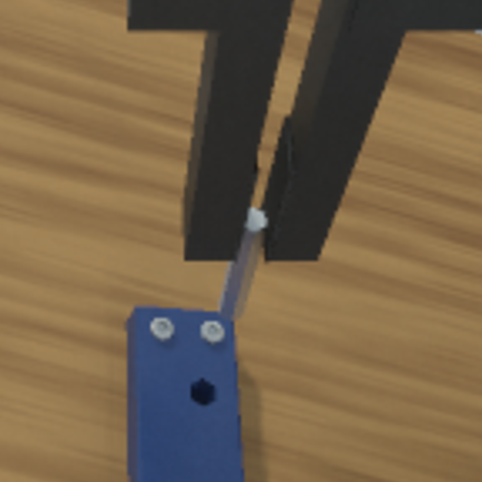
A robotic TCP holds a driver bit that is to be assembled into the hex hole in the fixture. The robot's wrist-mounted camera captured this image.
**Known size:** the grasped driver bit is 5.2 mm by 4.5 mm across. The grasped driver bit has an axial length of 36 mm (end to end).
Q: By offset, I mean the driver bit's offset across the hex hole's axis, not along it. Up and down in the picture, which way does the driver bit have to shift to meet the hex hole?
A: Down
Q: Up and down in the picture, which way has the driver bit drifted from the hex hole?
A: Up
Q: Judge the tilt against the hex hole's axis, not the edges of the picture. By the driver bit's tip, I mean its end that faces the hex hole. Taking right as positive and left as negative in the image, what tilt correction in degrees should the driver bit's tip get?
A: -10°
